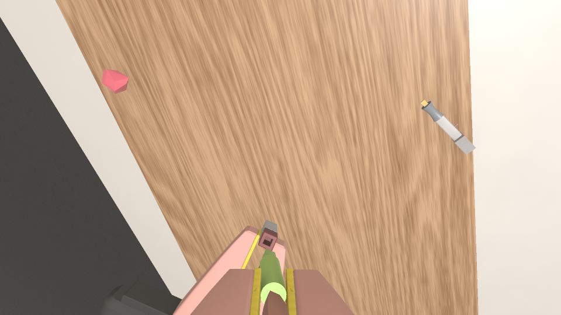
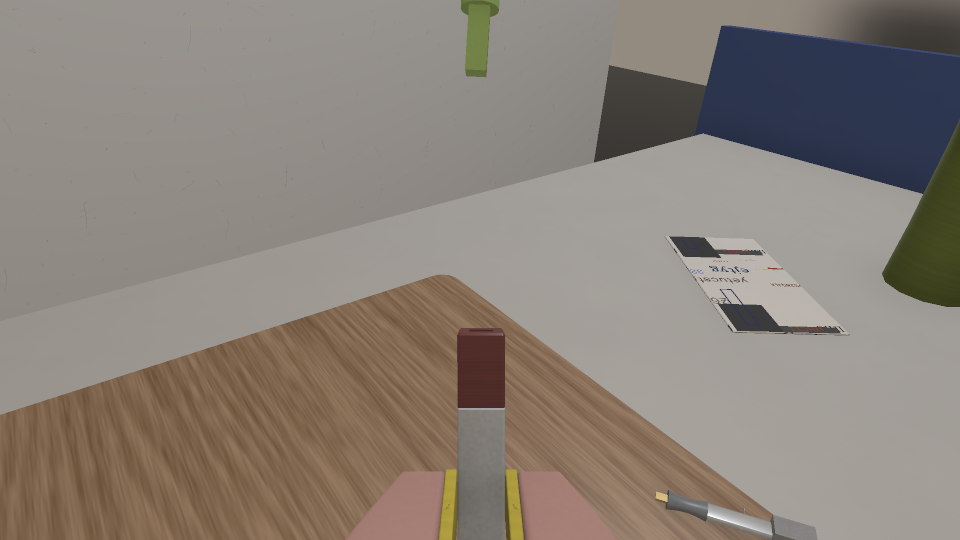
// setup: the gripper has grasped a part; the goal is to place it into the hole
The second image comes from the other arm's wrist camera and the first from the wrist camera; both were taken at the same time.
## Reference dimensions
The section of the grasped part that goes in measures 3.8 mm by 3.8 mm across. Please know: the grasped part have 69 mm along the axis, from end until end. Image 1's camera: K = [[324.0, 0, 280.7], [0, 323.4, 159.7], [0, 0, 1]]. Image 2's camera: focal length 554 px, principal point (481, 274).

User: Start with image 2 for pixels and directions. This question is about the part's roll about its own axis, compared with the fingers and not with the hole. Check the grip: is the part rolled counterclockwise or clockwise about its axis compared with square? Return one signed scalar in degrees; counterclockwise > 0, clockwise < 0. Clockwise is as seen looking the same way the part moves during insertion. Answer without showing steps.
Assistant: -24.9
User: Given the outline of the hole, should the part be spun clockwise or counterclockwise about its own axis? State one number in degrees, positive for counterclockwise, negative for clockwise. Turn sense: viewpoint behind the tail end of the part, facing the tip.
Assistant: 1.4
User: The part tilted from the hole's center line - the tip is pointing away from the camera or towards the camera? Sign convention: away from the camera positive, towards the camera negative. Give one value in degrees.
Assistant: 0.1
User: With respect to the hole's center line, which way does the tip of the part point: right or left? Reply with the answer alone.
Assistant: left
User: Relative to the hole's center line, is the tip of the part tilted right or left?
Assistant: left
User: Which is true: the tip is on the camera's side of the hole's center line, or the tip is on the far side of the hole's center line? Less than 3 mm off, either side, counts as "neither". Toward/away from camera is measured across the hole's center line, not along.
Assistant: far side
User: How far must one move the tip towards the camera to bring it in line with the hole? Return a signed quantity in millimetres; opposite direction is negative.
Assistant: 5
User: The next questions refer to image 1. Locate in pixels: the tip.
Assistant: (268, 254)
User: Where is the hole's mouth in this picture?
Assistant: (267, 241)
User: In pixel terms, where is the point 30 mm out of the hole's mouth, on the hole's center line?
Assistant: (266, 256)
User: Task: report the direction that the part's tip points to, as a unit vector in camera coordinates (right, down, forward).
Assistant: [-0.08, 0.00, 1.00]
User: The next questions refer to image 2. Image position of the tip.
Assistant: (475, 73)
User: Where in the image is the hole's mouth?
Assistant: (481, 330)
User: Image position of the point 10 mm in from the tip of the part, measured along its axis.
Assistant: (479, 18)
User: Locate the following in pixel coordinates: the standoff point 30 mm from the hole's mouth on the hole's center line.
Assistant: (481, 158)
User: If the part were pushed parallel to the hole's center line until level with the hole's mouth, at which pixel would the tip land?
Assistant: (475, 326)
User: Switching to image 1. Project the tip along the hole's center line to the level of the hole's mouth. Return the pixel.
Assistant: (270, 231)
